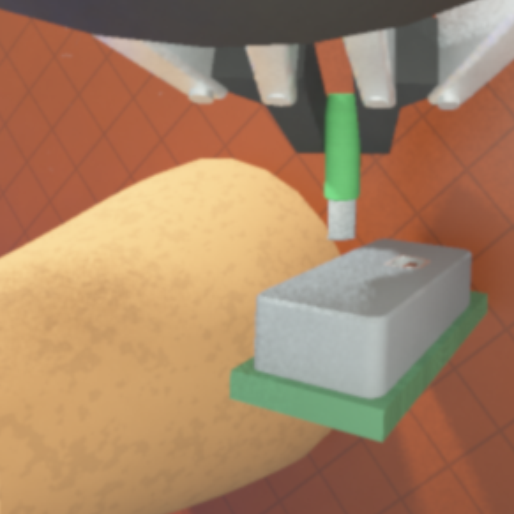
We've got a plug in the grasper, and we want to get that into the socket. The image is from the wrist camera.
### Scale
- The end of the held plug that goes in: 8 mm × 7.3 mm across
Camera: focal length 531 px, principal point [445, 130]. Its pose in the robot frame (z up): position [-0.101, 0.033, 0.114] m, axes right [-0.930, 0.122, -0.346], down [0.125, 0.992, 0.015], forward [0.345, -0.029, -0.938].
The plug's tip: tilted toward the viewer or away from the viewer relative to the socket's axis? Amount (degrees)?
Away, 4 degrees

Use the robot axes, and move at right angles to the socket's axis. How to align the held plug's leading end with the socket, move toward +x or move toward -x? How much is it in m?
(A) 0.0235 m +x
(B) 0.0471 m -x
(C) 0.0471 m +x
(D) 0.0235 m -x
D

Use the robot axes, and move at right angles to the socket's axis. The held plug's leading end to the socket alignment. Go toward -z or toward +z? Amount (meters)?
+z, 0.0054 m

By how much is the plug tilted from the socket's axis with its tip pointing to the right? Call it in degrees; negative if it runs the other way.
+1

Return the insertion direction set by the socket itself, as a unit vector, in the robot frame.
[0.18, 0.98, 0.00]

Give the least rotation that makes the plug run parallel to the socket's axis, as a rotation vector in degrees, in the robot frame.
[4, -1, 1]

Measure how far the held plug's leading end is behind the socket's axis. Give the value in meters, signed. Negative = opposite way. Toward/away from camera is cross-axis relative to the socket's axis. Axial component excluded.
+0.0157

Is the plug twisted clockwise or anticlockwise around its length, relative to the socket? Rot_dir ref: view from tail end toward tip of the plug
Anticlockwise

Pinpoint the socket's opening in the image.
[409, 262]

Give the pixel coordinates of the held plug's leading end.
[342, 235]

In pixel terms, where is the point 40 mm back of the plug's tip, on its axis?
[343, 98]

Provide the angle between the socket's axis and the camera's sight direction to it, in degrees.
74 degrees

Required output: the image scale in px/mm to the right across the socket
3.7

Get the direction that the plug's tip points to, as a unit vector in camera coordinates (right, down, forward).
[-0.03, 0.99, 0.10]

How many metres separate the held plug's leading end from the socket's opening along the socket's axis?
0.0030 m

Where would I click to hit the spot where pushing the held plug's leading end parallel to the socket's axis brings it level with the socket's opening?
[341, 246]
